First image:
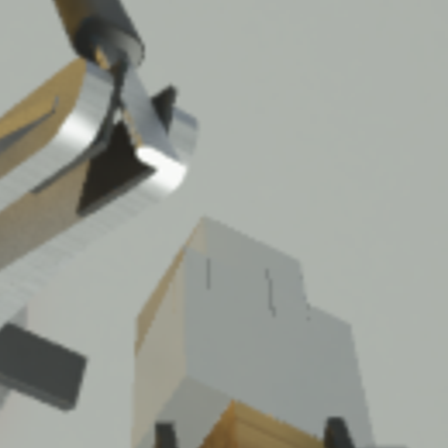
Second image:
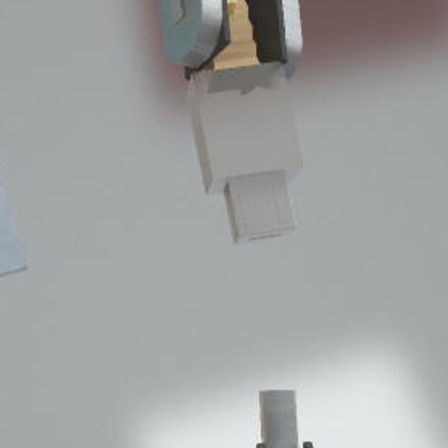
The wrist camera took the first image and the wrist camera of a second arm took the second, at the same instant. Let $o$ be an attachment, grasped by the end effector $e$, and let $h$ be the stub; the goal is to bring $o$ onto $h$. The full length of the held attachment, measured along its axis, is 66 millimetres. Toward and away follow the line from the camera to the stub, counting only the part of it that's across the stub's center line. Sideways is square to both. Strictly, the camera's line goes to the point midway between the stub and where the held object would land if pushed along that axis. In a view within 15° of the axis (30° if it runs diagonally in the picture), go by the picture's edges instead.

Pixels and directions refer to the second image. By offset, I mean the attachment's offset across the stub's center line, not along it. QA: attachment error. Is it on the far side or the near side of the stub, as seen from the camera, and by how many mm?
Far side, 3.9 mm
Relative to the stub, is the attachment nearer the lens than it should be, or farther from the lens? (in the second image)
Farther
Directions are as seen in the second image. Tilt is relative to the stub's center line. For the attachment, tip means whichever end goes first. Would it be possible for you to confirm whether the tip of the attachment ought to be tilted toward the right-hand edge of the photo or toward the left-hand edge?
It ought to be tilted toward the left-hand edge.
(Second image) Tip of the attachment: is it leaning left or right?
Right.
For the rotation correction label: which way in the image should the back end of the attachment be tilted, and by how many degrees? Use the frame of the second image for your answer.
Right, 8°
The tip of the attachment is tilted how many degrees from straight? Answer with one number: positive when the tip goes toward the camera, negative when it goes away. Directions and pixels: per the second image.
-8°
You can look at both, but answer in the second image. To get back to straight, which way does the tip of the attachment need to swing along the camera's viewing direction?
Toward the camera
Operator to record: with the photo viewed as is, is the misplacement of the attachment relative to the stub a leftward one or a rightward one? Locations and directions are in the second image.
Leftward
